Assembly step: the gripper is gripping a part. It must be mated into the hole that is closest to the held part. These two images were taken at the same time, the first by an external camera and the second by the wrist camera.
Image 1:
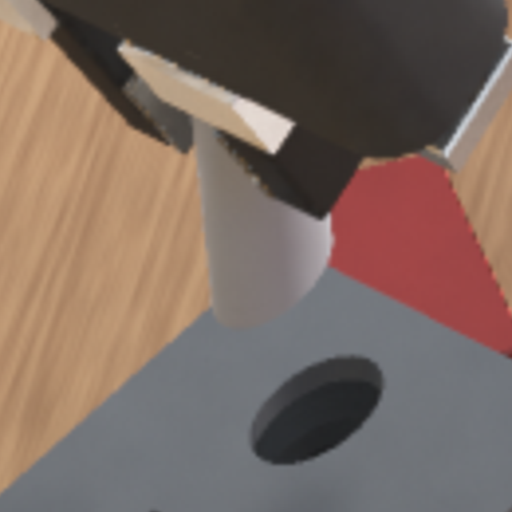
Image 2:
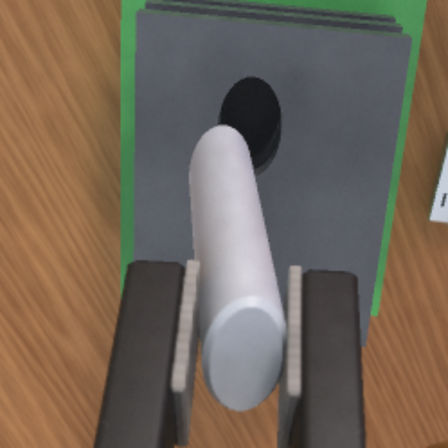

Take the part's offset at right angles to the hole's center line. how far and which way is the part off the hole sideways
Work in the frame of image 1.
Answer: 5.0 mm left
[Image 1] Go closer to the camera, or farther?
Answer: Closer.
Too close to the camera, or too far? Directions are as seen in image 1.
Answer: Too far.
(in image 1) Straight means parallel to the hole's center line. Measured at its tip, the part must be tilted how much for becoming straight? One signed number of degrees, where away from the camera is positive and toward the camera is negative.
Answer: -12°
